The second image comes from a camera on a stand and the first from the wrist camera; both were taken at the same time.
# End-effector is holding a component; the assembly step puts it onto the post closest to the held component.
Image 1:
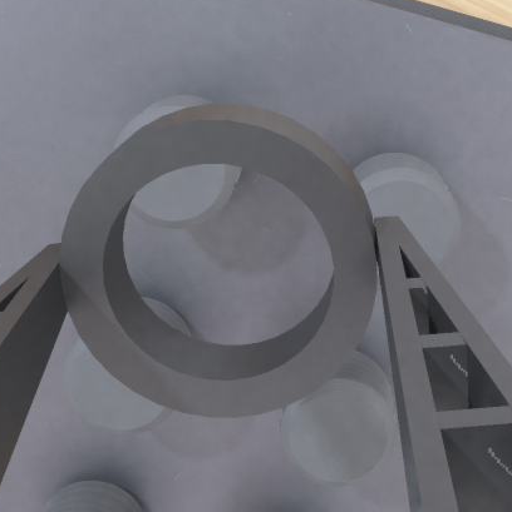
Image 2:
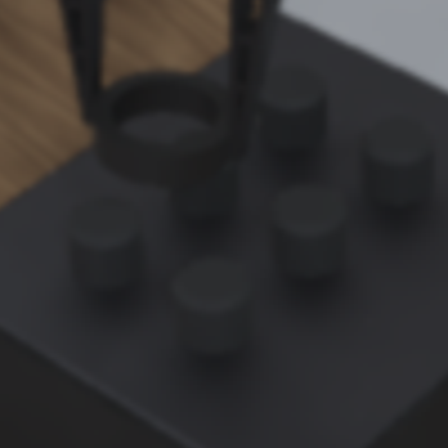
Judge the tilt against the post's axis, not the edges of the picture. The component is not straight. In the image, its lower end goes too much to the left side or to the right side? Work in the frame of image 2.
left
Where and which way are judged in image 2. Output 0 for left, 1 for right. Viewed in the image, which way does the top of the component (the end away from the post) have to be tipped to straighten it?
0
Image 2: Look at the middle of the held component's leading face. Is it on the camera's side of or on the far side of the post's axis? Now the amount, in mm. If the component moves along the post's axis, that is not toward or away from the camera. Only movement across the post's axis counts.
Far side, 9 mm
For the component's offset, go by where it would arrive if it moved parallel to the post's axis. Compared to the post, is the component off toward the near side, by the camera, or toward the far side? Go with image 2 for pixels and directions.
Toward the far side, 9 mm.
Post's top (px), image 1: [172, 170]
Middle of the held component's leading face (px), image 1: [229, 247]
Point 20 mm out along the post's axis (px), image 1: [153, 193]
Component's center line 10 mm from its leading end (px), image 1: [219, 272]
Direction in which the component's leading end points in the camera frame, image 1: [0.01, -0.29, 0.96]
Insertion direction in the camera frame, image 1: [-0.03, -0.23, 0.97]
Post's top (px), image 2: [212, 279]
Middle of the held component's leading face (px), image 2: [164, 143]
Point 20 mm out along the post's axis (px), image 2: [209, 226]
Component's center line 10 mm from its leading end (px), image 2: [165, 114]
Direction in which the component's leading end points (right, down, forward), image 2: [-0.01, 0.83, 0.55]
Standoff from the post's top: 43 mm
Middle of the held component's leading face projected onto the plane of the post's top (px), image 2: [171, 260]
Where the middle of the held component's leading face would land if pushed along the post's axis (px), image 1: [252, 183]
